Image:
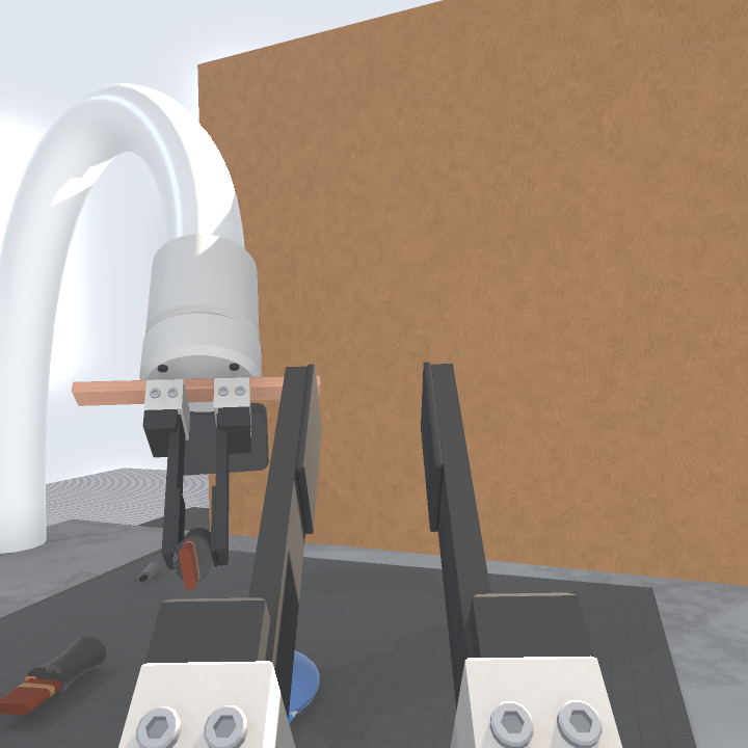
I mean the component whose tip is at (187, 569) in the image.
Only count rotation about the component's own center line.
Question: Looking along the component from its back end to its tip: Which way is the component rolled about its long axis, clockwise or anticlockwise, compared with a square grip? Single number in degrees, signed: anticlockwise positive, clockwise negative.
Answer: -9
